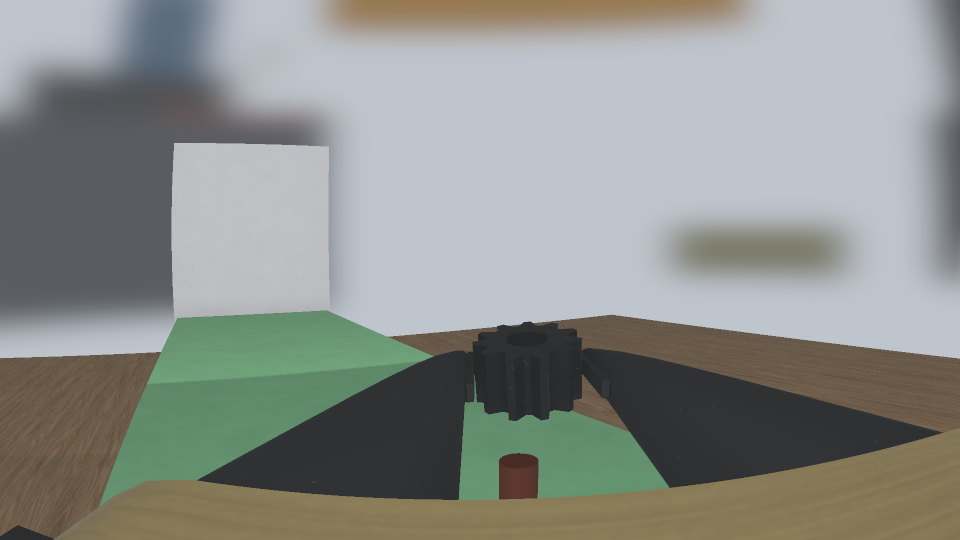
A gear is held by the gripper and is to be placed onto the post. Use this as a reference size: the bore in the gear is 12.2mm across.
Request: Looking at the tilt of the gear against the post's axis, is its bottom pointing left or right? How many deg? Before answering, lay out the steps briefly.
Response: Bottom at x=529, y=395
10 mm back along its center line: x=528, y=364
If it were straight, that would be at x=529, y=362
The difference has a component of 1.5 px left
At about 3.47 px/mm, that's 1.5 / 3.47 = 0.4 mm
Its rear end leans asin(0.4 / 10) = 2° that way, so its bottom points right
Answer: Right, 2 degrees
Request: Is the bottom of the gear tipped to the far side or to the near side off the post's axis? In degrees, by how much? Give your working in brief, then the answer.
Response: Bottom at x=529, y=395
10 mm back along its center line: x=528, y=364
If it were straight, that would be at x=529, y=362
The difference has a component of 1.3 px to the near side
At about 0.75 px/mm, that's 1.3 / 0.75 = 1.7 mm
Its rear end leans asin(1.7 / 10) = 10° that way, so its bottom points to the far side
Answer: Far side, 10 degrees
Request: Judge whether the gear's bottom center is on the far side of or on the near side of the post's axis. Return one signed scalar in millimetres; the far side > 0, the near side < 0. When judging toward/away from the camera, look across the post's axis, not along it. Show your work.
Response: Bottom at x=529, y=395, post at x=518, y=460
Gap along the axis ≈ 20.4 mm
Pushed straight on, it lands at x=528, y=459
Its miss has a component of 1.1 px to the far side
Scale that way ≈ 1.28 px/mm
Offset = 1.1 / 1.28 = 0.9 mm
Answer: 0.9
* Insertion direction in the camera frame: [0.01, 1.00, 0.05]
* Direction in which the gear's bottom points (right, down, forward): [0.07, 0.97, 0.22]
